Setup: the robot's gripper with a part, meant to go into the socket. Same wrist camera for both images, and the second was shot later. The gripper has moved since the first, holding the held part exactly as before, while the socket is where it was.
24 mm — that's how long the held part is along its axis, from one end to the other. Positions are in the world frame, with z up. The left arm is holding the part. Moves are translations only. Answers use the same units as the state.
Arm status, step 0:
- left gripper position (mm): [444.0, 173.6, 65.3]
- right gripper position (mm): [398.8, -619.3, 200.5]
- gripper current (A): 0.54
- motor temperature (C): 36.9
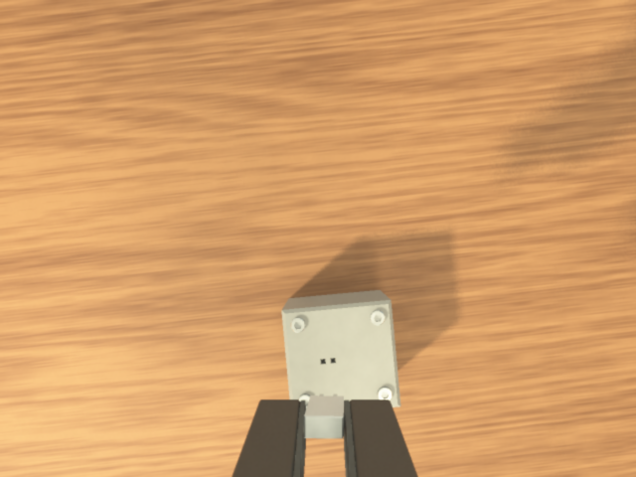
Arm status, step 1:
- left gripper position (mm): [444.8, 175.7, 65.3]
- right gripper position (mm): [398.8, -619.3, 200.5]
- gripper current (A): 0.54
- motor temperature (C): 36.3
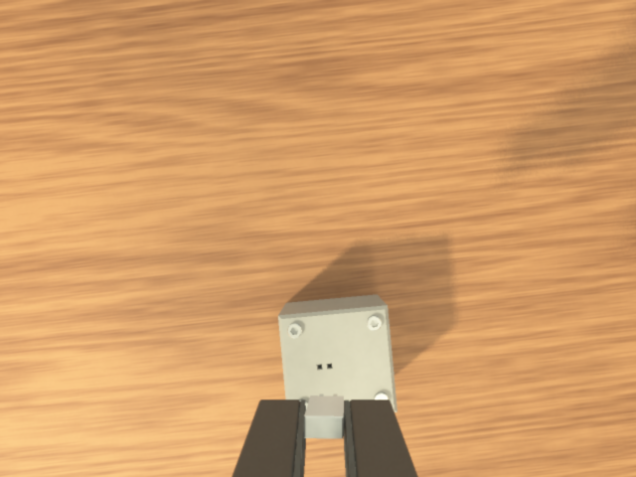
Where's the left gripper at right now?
[444.8, 175.7, 65.3]
